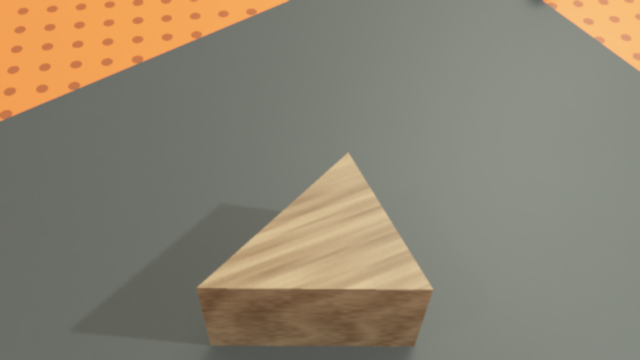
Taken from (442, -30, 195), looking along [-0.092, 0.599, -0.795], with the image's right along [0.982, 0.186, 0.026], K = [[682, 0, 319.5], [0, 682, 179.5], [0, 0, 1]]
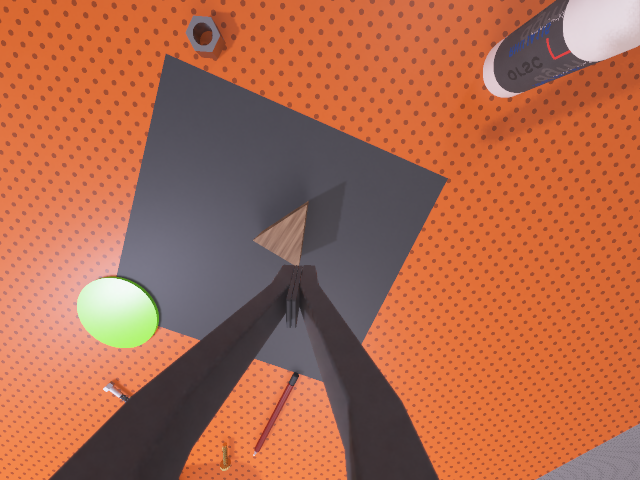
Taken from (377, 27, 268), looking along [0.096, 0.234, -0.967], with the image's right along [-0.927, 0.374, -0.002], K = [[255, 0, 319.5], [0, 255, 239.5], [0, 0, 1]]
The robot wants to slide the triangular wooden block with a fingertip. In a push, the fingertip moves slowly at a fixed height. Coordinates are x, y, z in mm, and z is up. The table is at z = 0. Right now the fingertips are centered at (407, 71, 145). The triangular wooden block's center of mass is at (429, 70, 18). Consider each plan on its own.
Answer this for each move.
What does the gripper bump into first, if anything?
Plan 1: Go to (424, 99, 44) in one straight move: Nothing
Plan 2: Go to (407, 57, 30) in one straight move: The triangular wooden block
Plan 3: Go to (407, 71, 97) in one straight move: Nothing
